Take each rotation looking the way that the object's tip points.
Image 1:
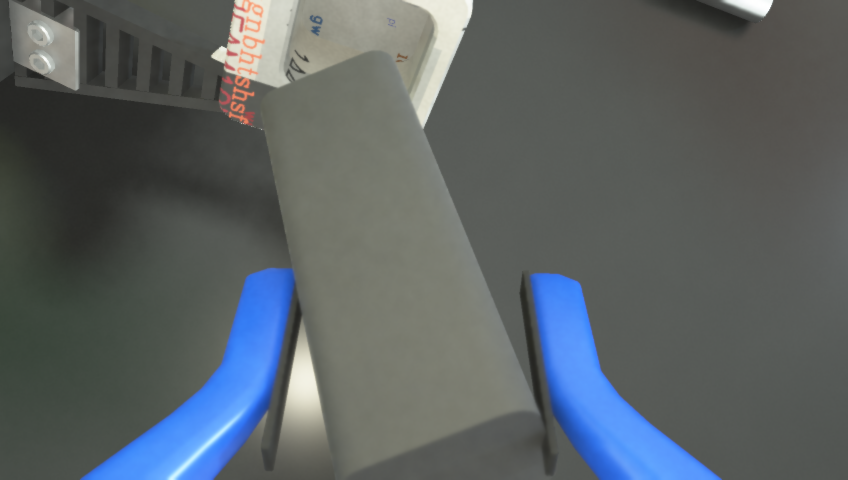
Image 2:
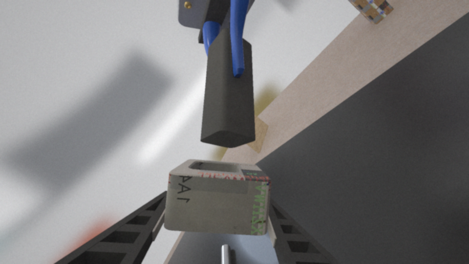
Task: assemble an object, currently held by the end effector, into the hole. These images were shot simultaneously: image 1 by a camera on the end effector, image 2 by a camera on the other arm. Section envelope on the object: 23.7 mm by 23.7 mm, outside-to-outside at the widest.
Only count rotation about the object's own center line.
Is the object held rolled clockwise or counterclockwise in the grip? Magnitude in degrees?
Counterclockwise, 16.8°
